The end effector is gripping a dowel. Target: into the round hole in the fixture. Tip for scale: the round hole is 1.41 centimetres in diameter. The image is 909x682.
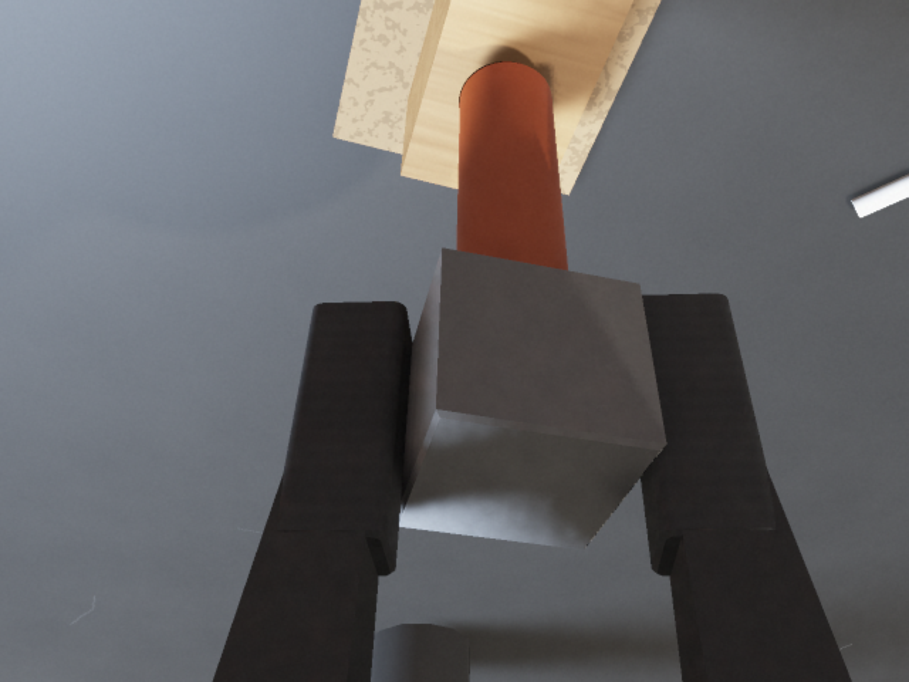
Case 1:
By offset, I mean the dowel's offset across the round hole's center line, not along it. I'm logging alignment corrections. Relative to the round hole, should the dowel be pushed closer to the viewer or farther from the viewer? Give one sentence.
It should be pushed farther from the viewer.
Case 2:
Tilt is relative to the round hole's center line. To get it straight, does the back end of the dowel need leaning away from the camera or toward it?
Toward the camera
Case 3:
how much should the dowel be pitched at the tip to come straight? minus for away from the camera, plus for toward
-3.2°
